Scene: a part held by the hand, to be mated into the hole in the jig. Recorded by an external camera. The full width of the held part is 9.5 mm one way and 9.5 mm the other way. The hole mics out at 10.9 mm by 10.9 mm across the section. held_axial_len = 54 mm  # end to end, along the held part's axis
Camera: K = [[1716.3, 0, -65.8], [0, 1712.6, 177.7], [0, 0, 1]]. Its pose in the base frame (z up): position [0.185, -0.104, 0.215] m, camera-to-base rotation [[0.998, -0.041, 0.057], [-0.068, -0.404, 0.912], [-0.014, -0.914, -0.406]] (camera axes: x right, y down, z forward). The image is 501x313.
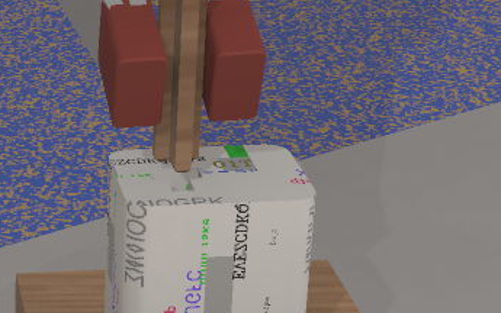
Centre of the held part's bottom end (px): (178, 164)
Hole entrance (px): (178, 180)
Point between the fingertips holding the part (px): (188, 91)
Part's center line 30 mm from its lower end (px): (184, 31)
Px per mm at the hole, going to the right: 4.7
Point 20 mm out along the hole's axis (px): (182, 93)
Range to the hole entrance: 37.1 cm
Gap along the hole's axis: 0.0035 m
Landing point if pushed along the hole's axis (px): (177, 179)
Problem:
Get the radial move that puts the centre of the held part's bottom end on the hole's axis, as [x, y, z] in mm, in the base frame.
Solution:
[0.1, -0.7, 0.0]
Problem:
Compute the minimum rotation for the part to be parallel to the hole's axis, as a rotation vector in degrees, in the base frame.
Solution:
[0, 0, 0]
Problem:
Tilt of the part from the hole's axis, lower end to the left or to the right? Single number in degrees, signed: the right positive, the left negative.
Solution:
0
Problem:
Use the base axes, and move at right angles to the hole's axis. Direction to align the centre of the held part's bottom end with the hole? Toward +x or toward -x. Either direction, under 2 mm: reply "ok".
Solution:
ok
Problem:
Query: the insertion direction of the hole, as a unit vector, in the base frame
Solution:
[0.00, 0.00, -1.00]
